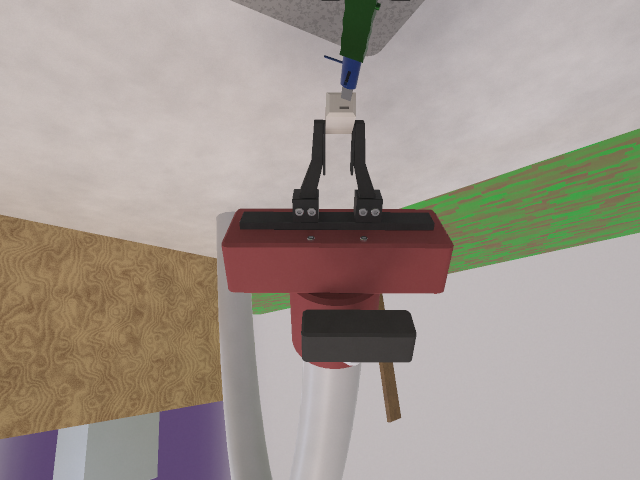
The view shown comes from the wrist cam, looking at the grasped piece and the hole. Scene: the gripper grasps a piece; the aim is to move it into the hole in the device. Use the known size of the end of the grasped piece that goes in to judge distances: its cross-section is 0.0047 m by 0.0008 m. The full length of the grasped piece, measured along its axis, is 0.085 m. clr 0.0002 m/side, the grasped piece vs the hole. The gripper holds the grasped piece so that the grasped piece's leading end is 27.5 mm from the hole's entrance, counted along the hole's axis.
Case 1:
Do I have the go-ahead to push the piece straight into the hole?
Not yet. Roll the piece 19° counterclockwise, as seen from its back end. Move the piece 6.4 mm to the far side. Then guide it straight in.
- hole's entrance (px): (344, 107)
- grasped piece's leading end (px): (345, 98)
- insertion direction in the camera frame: [0.00, 0.02, 1.00]
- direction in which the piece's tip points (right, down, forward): [0.00, 0.02, 1.00]
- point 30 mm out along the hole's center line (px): (348, 82)
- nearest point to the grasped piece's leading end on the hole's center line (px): (347, 85)
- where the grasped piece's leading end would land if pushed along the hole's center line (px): (342, 119)
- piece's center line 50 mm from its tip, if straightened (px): (356, 37)
